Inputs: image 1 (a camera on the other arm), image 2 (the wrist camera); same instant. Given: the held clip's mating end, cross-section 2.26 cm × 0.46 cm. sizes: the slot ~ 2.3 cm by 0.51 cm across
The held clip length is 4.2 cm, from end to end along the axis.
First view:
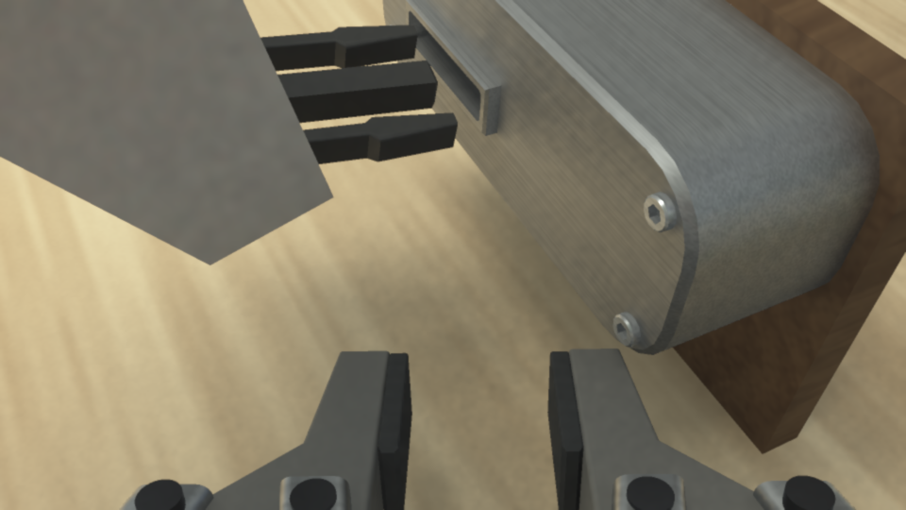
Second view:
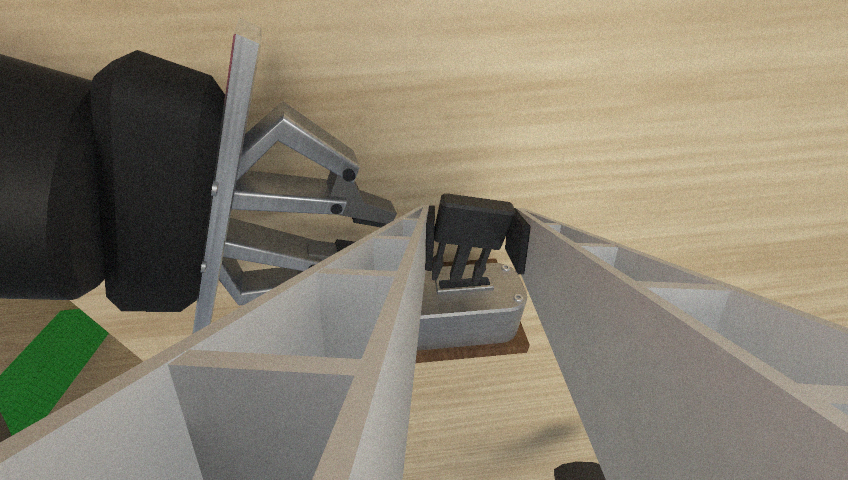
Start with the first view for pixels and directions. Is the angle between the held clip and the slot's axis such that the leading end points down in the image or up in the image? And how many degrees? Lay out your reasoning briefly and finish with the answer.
Leading end at (432, 84)
10 mm back along its center line: (360, 91)
If it were straight, that would be at (364, 101)
The difference has a component of 10.4 px up in the image
At about 7.75 px/mm, that's 10.4 / 7.75 = 1.3 mm
Its tail end leans asin(1.3 / 10) = 7° that way, so its leading end points down in the image
So: down, 7°

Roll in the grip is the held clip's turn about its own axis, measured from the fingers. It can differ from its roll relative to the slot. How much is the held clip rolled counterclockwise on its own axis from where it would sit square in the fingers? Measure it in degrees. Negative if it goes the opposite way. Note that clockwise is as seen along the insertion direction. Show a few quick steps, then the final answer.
Across its leading end, its midline runs from (430, 96) to (434, 70)
Square in the fingers, that would run from (430, 96) to (434, 71)
So it's rolled about 1° counterclockwise
So: 1

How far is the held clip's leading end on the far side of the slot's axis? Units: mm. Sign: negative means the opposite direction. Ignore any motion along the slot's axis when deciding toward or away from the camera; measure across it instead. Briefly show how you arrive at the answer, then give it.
The first view: leading end at (432, 84), slot at (442, 63)
The second view: leading end at (454, 278), slot at (464, 282)
Let g be the gap along the axis, d the offset away from the first view's camera, and s the offset downward in the first view
s ≈ 2.4 mm
In the first view it looks 1.9 mm out along the axis: 0.92 g + 0.38 d = 1.9
In the second view it looks -4.4 mm across the axis (right is positive): 0.61 d - 0.79 s = -4.4
Solving: g = 3.8 mm, d = -4.1 mm
So: -4.1

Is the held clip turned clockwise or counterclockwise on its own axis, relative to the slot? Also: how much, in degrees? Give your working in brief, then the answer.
Across its leading end, its midline runs from (430, 96) to (434, 70)
Matched to the slot, that would run from (431, 98) to (434, 69)
So it's rolled about 8° clockwise
So: clockwise, 8°

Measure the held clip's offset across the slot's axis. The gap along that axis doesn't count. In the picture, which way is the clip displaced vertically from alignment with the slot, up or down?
Down

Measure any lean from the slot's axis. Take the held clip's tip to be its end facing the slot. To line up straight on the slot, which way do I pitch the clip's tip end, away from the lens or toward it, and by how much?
Away from the lens, 4°

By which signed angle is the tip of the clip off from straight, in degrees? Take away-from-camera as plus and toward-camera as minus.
-4°
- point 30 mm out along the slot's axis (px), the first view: (233, 114)
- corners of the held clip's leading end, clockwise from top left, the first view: (413, 23), (458, 123), (453, 148), (409, 49)
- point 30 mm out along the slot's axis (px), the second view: (470, 231)
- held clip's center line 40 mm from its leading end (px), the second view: (477, 207)
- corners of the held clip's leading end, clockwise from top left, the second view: (432, 272), (476, 277), (477, 285), (431, 280)
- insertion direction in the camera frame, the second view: [0.00, 0.76, 0.65]
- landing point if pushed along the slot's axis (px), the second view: (454, 284)
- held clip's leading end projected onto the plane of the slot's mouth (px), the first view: (457, 77)
